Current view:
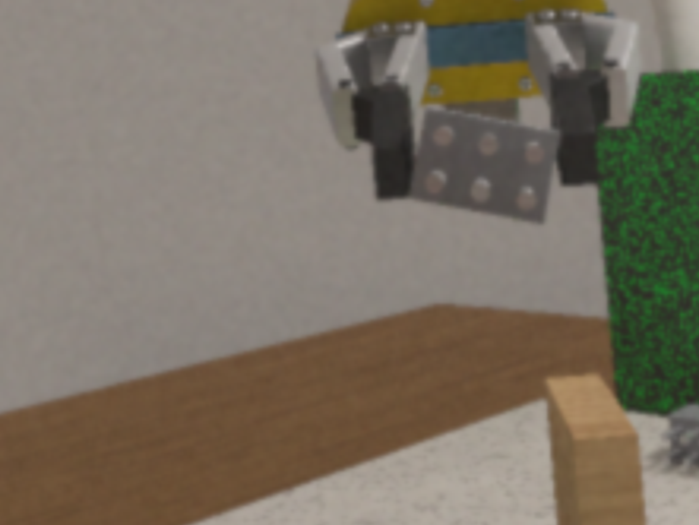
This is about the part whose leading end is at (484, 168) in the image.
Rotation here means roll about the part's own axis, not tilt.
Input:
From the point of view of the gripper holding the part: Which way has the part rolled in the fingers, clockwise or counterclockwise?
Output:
Counterclockwise
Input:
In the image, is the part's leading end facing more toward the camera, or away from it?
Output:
Toward
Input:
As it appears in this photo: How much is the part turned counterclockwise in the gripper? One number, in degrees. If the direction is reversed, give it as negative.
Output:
-15
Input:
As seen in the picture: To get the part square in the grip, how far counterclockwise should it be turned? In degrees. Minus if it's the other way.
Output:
15
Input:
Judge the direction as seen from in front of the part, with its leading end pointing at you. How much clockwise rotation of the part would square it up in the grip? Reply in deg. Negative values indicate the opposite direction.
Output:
-15
